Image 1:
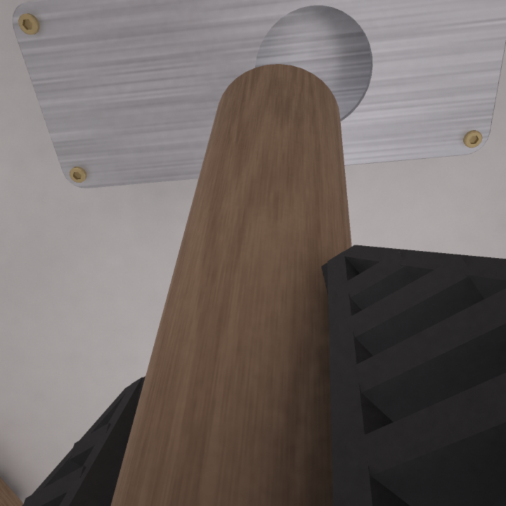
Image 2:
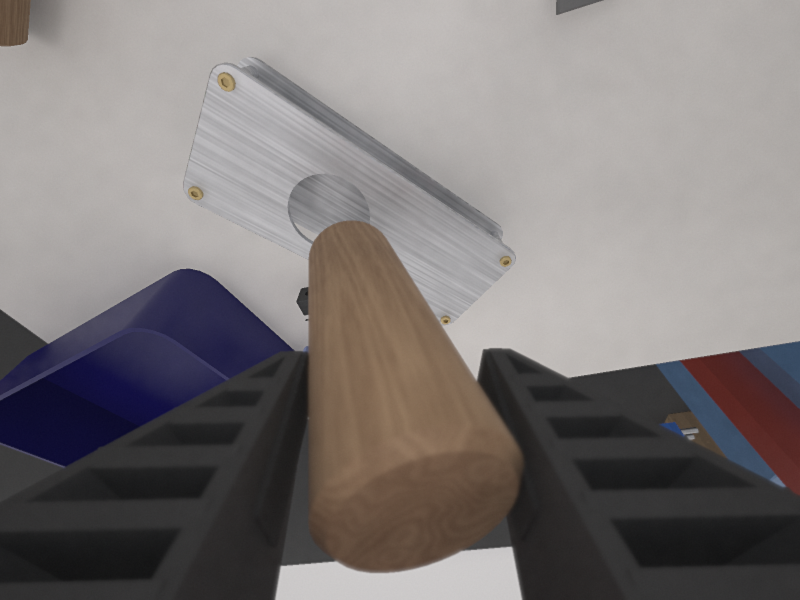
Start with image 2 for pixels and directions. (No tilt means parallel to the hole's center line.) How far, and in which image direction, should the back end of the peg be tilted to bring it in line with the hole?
9° to the left
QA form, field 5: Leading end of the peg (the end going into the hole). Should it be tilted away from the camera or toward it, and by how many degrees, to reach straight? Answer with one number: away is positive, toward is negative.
-14°
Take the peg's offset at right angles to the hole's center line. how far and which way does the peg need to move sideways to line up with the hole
12.4 mm left
